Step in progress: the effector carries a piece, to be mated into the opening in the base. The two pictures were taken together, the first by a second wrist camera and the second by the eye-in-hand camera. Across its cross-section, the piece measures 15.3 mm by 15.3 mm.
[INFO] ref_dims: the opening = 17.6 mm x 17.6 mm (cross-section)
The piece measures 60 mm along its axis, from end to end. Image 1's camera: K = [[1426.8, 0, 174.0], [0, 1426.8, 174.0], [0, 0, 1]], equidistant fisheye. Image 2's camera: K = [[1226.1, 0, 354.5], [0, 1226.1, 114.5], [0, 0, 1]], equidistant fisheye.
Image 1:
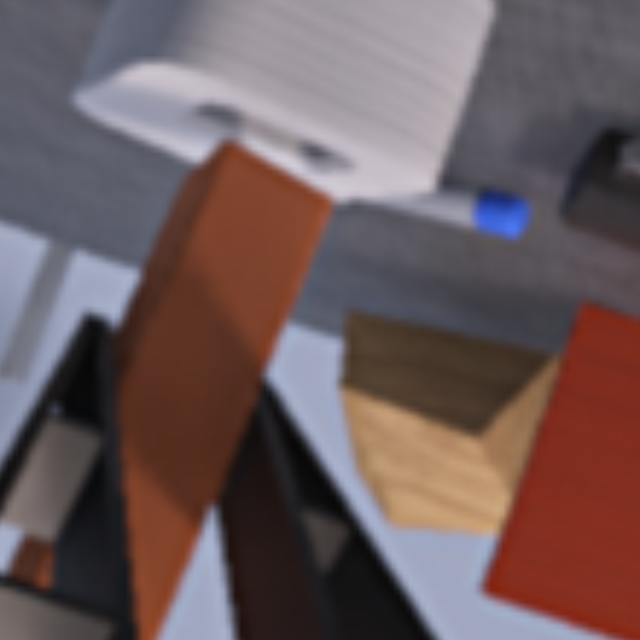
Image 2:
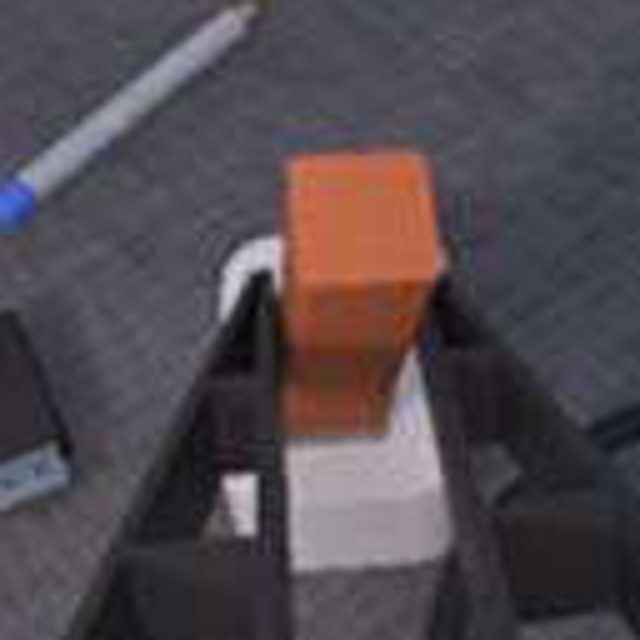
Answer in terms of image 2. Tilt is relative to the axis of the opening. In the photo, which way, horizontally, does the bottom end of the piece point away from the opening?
Left

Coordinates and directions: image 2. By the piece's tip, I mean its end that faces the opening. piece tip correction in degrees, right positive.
6.1

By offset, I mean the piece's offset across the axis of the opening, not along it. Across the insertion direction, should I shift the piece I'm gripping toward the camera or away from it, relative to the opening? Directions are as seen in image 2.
I should shift it away from the camera.

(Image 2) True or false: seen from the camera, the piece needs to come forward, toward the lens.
False

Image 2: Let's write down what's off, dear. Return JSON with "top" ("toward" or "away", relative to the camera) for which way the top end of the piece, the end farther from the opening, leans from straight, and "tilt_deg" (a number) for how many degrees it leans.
{"top": "toward", "tilt_deg": 18.5}
